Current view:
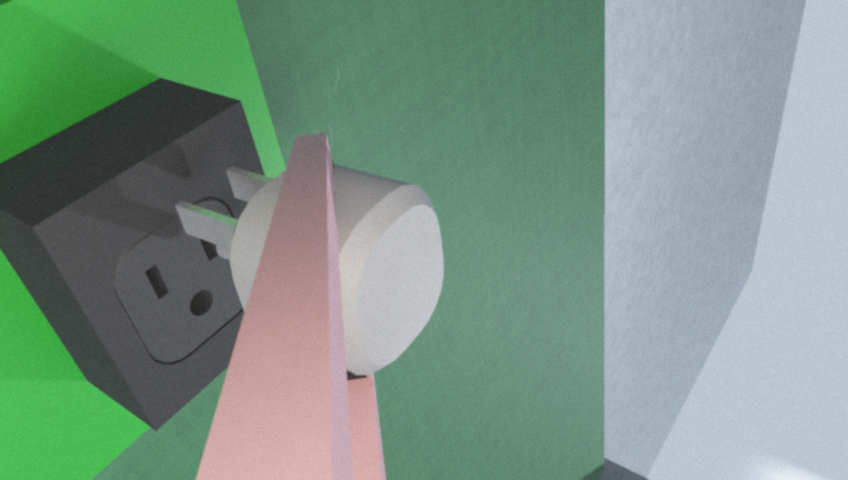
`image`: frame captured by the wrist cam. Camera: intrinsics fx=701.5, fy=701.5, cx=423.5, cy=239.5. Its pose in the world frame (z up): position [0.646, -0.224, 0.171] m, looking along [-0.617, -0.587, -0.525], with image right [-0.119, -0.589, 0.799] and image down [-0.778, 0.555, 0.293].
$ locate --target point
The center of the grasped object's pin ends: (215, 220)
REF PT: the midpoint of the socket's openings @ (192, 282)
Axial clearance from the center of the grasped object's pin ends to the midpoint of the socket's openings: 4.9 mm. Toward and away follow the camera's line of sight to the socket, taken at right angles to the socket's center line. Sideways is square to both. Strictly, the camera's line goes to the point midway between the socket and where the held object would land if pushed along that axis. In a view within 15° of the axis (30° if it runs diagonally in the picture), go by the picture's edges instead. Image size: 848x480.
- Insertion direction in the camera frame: [-0.80, -0.29, 0.52]
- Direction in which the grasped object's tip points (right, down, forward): [-0.84, -0.25, 0.48]
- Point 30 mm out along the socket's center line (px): (297, 336)
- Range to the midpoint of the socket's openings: 14.9 cm
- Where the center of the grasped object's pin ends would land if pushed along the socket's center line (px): (199, 213)
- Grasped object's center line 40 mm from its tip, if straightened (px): (374, 289)

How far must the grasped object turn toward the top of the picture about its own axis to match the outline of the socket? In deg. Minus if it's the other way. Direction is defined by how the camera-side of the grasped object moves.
-2

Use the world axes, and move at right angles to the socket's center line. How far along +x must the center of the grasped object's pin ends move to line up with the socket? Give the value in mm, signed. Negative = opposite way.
-12.4

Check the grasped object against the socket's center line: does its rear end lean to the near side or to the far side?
Far side

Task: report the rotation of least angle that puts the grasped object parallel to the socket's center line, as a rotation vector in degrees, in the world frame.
[-4, 0, 0]

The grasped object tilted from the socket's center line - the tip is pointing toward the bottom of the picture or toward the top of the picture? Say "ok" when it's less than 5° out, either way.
ok

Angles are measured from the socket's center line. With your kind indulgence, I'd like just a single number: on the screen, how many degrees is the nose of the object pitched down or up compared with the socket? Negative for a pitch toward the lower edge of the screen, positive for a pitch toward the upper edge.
-3°

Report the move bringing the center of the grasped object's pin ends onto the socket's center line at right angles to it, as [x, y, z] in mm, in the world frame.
[-12.4, 7.0, 0.0]

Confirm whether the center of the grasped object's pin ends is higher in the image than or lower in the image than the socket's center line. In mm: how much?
Higher, 12.7 mm

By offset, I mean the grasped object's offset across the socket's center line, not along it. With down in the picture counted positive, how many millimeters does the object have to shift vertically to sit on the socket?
12.7 mm

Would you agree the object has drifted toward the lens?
Yes

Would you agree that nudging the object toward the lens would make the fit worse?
Yes
